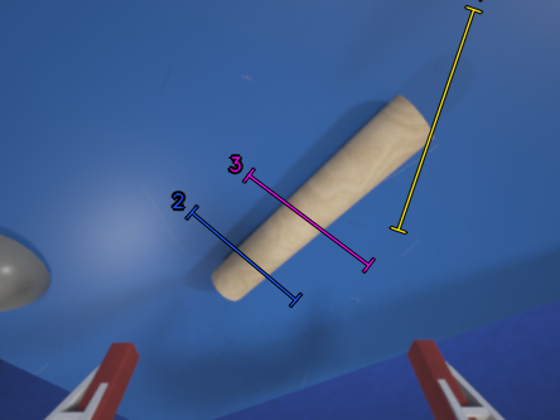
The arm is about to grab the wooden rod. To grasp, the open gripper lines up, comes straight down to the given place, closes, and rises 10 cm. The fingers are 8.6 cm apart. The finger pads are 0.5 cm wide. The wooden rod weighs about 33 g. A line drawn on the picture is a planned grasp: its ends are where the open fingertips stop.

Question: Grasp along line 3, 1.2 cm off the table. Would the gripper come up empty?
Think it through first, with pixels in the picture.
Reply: Open fingertips: [248, 175] and [368, 265]
Way in: clear.
The fingers overlap it by 1.1 cm from their tips.
Width at the pads: 2.3 cm
Once gripped, the pads press on it about 5° from head-on.
Weight: about 33 g
Center of mass: [304, 216], 0.0 cm horizontally from the middle of where it's gripped
The pads can hold that.
Answer: No
